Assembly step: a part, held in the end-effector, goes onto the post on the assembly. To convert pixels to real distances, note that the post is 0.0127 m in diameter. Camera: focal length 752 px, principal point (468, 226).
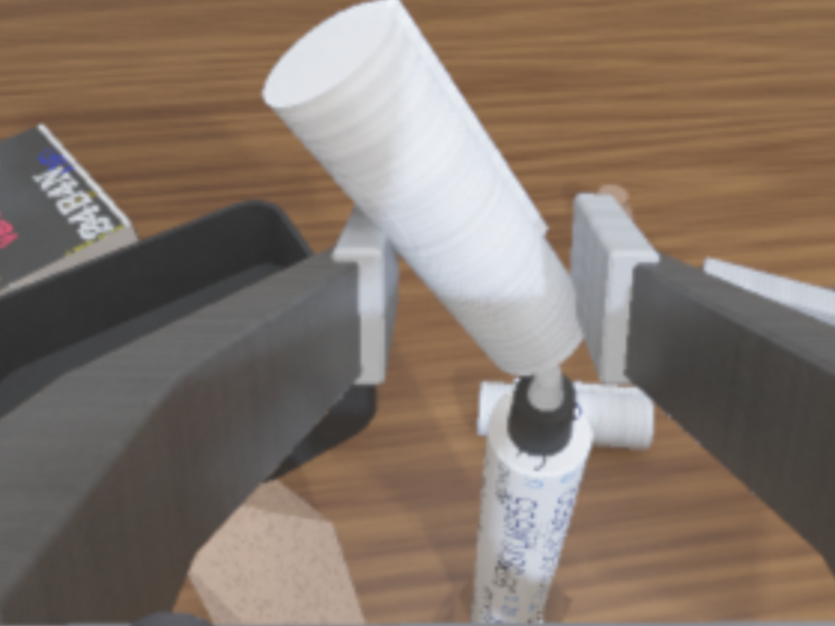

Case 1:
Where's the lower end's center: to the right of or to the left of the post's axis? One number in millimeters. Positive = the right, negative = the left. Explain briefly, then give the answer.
Lower end at (537, 327), post at (550, 370)
Gap along the axis ≈ 11.3 mm
Pushed straight on, it lands at (531, 367)
Its miss has a component of 18.9 px to the left
Scale that way ≈ 5.86 px/mm
Offset = 18.9 / 5.86 = 3.2 mm
Answer: -3.2
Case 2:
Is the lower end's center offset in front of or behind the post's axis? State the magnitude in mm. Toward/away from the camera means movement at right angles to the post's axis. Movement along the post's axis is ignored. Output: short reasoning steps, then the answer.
Lower end at (537, 327), post at (550, 370)
Gap along the axis ≈ 11.3 mm
Pushed straight on, it lands at (531, 367)
Its miss has a component of 0.0 px away from the viewer
Scale that way ≈ 4.86 px/mm
Offset = 0.0 / 4.86 = 0.0 mm
Answer: 0.0 mm
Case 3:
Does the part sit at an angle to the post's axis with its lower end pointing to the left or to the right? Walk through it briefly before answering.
Lower end at (537, 327)
50 mm back along its center line: (362, 99)
If it were straight, that would be at (576, 62)
The difference has a component of 208.4 px to the left
At about 8.39 px/mm, that's 208.4 / 8.39 = 24.8 mm
Its rear end leans asin(24.8 / 50) = 30° that way, so its lower end points to the right
Answer: Right
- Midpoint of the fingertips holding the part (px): (485, 248)
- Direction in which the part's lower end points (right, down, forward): [0.48, 0.64, 0.60]
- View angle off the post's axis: 34°
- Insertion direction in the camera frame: [-0.02, 0.70, 0.71]
